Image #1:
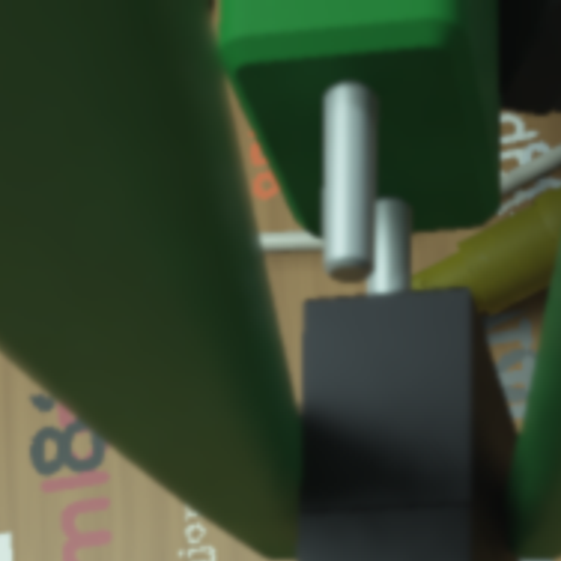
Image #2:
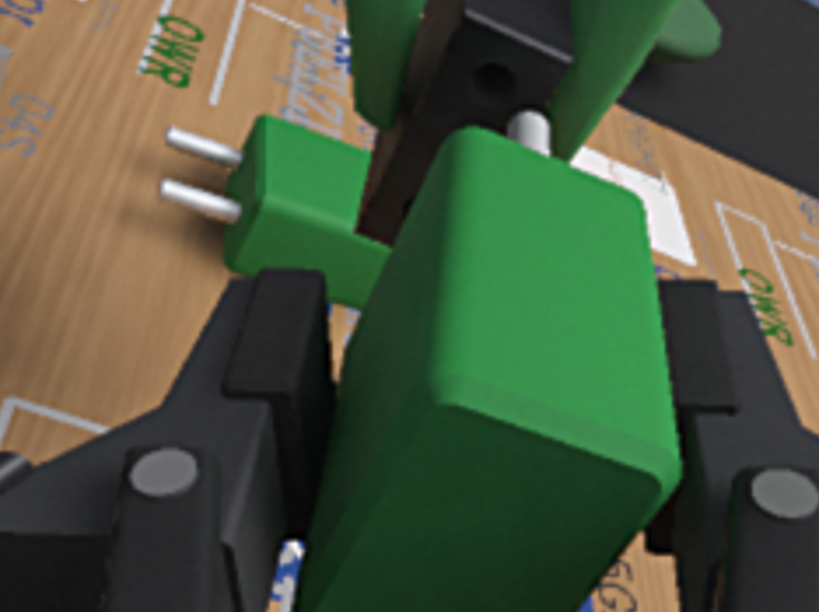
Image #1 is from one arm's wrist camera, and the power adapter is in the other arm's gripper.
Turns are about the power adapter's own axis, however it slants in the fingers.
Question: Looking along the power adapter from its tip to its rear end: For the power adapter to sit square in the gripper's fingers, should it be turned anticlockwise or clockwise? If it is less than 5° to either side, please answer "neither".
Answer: Clockwise
